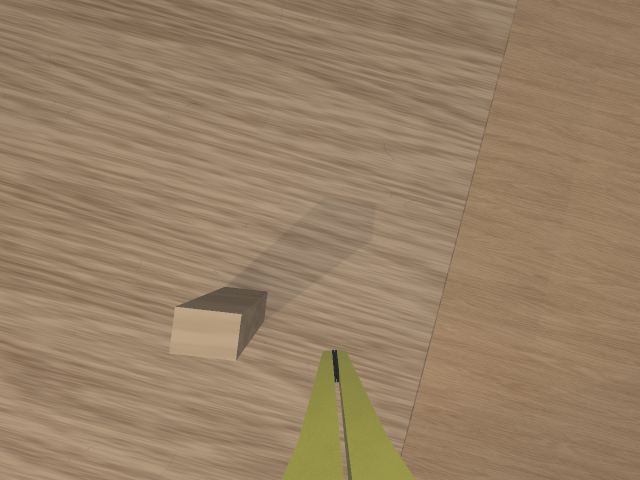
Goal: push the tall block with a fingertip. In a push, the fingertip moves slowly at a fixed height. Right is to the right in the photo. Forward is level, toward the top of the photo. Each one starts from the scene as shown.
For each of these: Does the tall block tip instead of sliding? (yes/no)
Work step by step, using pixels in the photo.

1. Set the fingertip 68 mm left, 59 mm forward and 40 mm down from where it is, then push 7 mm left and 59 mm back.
Center of mass: [229, 315]
Path: [225, 242] to [213, 336]
The push is 96 mm up, and the edge of the base is 14 mm past the center of mass.
Tipping takes table friction over about 0.1, and most tables have more.
Answer: yes

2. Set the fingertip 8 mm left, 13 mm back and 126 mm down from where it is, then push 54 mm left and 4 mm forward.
Center of mass: [229, 315]
Path: [317, 327] to [256, 322]
The push is 10 mm up, and the edge of the base is 22 mm past the center of mass.
Tipping takes table friction over about 2.2, and most tables have less.
Answer: no

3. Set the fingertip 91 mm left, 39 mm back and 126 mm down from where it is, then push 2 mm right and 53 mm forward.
Center of mass: [229, 315]
Path: [222, 357] to [224, 297]
The push is 9 mm up, and the edge of the base is 16 mm past the center of mass.
Tipping takes table friction over about 1.8, and most tables have less.
Answer: no
